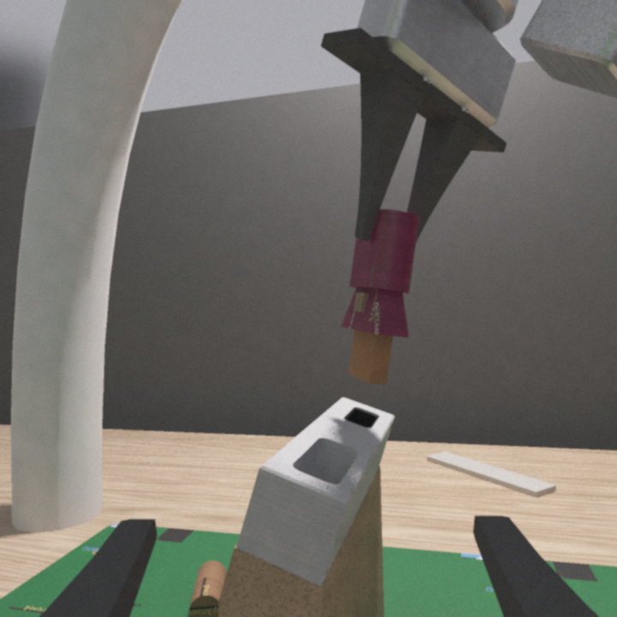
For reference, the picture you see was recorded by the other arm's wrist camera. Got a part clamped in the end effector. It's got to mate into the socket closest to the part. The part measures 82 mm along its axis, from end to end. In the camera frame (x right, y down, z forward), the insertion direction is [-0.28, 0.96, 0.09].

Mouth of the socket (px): [362, 417]
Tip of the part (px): [366, 379]
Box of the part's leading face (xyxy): [348, 374, 386, 385]
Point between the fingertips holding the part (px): [383, 247]
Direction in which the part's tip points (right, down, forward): [-0.13, 0.99, 0.00]
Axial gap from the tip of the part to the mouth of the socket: 23.3 mm
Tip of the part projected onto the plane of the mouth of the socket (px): [353, 423]

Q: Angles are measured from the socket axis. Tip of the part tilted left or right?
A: Right

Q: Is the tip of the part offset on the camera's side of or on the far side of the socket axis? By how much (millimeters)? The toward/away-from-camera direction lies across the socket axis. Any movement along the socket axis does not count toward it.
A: 16.8 mm to the camera's side

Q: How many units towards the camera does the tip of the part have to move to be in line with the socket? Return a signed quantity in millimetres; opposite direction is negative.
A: -16.8

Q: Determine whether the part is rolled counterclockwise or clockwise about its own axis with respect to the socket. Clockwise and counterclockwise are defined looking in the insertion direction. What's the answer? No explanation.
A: Counterclockwise

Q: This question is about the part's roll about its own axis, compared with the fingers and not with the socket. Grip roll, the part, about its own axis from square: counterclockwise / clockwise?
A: Clockwise

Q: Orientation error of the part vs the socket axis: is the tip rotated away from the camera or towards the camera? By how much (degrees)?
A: 4° towards
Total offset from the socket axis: 17.2 mm
